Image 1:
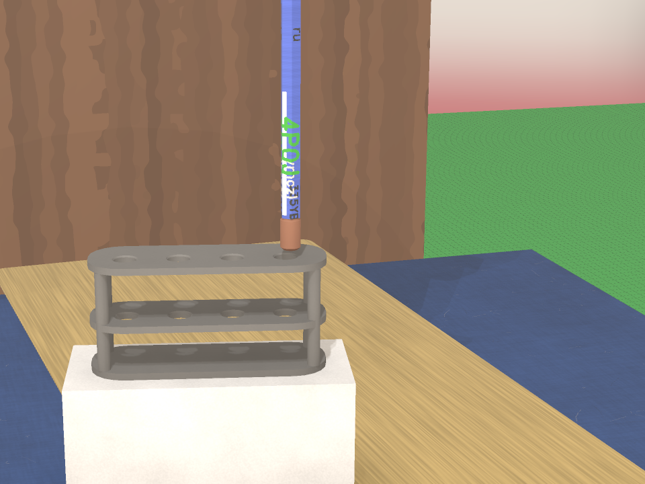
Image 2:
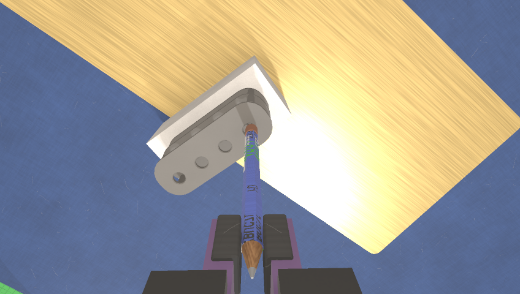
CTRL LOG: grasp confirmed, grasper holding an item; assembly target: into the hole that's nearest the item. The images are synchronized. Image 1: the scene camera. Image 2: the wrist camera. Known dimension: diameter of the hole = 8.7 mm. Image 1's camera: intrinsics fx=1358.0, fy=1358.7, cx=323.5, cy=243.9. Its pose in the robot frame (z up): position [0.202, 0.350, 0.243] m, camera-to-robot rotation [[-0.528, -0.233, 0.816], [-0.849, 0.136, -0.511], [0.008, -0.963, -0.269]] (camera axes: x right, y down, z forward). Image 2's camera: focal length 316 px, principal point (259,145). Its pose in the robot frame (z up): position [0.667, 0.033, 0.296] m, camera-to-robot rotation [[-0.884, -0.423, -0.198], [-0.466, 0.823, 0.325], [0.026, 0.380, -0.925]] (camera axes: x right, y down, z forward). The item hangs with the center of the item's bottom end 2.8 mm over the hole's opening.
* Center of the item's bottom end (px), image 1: (290,248)
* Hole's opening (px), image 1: (285,256)
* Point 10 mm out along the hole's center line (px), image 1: (285,231)
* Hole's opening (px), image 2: (249,129)
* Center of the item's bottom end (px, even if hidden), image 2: (251,129)
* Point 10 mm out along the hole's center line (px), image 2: (249,135)
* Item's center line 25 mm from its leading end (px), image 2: (251,143)
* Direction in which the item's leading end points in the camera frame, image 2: [-0.03, -0.38, 0.92]
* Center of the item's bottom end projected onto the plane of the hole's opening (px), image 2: (251,127)
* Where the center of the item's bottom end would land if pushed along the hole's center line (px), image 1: (290,255)

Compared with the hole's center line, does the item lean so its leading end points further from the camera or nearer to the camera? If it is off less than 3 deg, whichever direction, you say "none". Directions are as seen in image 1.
none

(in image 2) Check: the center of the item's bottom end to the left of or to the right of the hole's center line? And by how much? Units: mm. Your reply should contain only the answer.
1.4 mm right

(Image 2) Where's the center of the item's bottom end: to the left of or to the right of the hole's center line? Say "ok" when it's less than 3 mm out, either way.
ok
